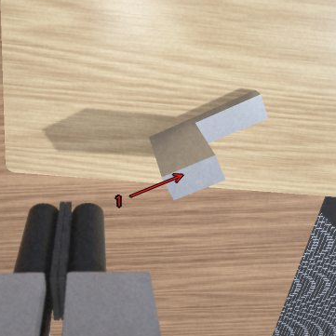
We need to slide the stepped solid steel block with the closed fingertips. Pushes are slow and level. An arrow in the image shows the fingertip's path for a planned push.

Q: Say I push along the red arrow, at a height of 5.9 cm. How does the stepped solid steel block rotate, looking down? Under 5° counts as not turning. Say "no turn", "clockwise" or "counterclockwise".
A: no turn
